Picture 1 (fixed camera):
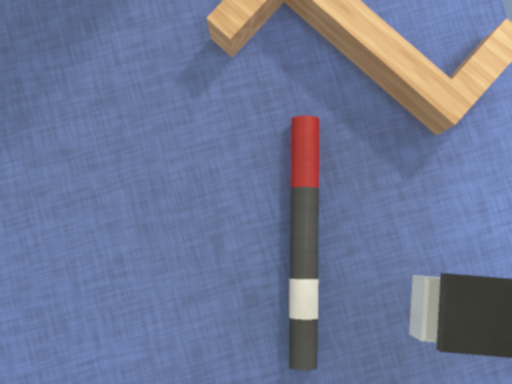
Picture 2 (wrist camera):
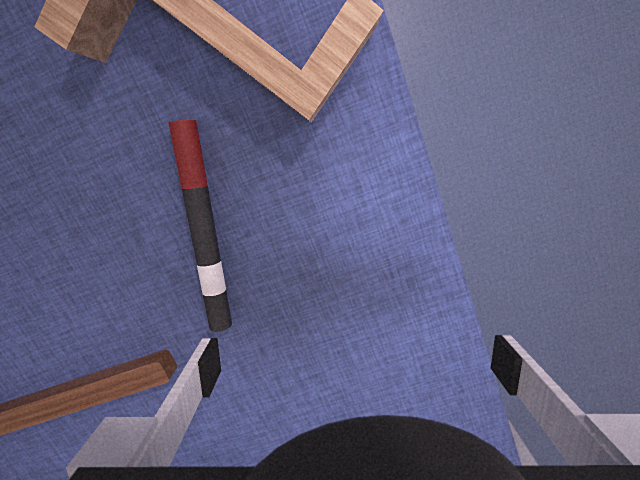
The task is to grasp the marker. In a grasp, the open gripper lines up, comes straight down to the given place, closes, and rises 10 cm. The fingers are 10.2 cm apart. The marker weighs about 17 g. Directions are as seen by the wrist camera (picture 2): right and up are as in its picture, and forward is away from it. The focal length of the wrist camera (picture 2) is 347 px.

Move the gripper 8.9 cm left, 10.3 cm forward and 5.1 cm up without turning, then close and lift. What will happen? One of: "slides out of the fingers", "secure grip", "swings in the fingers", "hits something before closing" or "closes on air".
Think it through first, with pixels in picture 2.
Open fingertips: (131, 228) and (282, 225)
Their height above the table: 0.4 cm
Way in: clear.
The fingers overlap it by 1.2 cm from their tips.
Width at the pads: 1.6 cm
Once gripped, the pads press on it head-on.
Weight: about 17 g
Center of mass: (203, 231), 0.2 cm horizontally from the middle of where it's gripped
The pads can hold that.
Answer: secure grip

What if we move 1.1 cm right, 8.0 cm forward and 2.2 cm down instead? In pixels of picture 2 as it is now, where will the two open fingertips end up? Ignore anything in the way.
(276, 346) and (444, 345)

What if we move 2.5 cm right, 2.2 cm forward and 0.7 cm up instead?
(290, 322) and (523, 319)

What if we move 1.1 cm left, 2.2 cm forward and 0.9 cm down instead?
(210, 358) and (442, 355)

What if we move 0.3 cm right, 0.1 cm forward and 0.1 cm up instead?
(227, 350) and (497, 347)
